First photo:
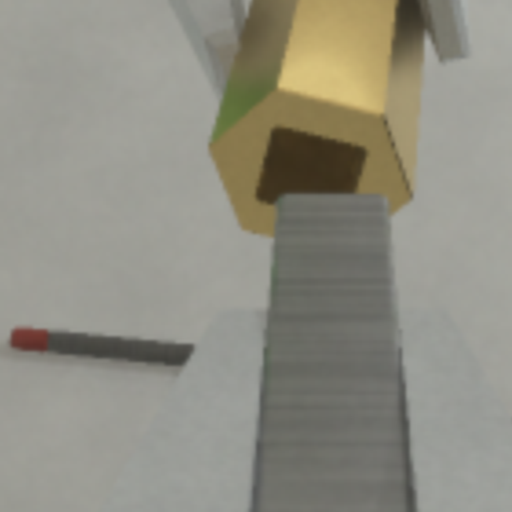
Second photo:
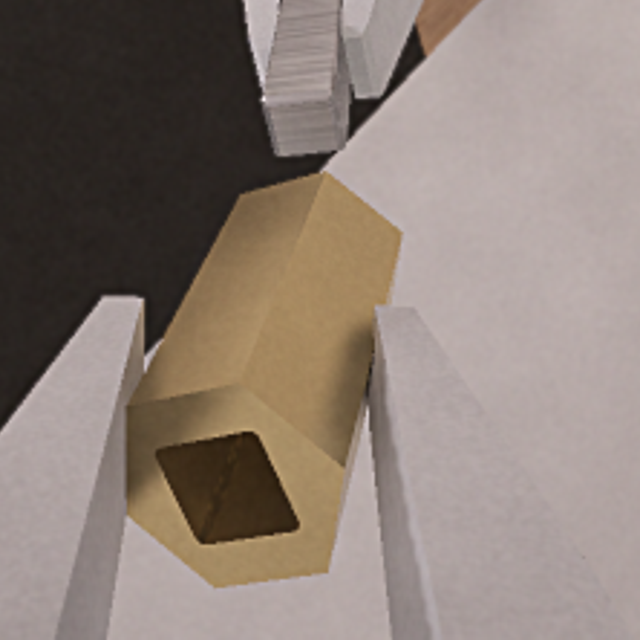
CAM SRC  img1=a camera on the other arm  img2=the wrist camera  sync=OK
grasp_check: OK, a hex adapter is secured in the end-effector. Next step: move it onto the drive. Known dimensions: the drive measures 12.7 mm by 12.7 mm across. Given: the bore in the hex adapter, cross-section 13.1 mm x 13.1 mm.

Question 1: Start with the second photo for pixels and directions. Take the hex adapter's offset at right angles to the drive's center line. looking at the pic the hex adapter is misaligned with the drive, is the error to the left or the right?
to the right
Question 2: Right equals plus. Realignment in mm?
-4 mm
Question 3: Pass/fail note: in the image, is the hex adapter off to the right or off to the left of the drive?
Off to the right
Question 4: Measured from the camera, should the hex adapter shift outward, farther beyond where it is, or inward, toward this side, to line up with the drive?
Inward
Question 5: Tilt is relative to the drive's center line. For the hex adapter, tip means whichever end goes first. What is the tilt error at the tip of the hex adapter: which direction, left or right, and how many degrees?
Right, 9°
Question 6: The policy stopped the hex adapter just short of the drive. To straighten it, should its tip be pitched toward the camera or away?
Its tip should be pitched toward the camera.
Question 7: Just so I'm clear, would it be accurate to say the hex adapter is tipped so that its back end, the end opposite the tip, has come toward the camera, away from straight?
Yes
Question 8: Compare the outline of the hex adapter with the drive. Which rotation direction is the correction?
Clockwise
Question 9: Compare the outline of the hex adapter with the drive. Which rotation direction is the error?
Counterclockwise
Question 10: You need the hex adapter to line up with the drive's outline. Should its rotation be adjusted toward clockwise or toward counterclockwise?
It should be adjusted toward clockwise.
